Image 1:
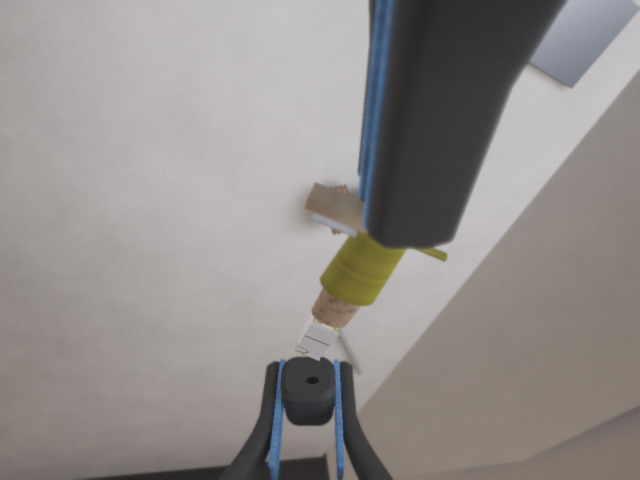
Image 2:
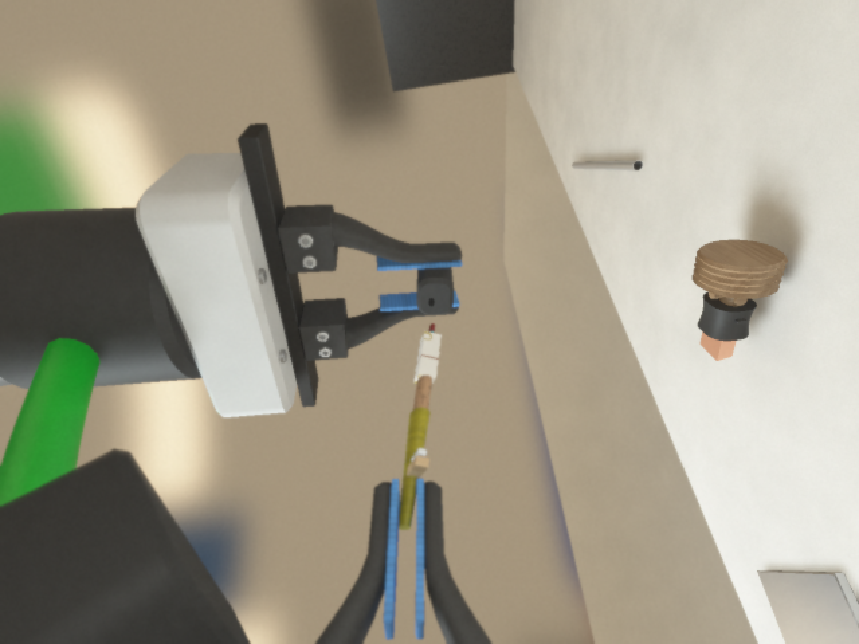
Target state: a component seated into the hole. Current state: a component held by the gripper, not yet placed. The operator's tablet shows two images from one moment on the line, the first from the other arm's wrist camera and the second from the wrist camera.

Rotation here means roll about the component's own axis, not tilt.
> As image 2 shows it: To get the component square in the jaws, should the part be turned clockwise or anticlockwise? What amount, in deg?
anticlockwise, 14.4°
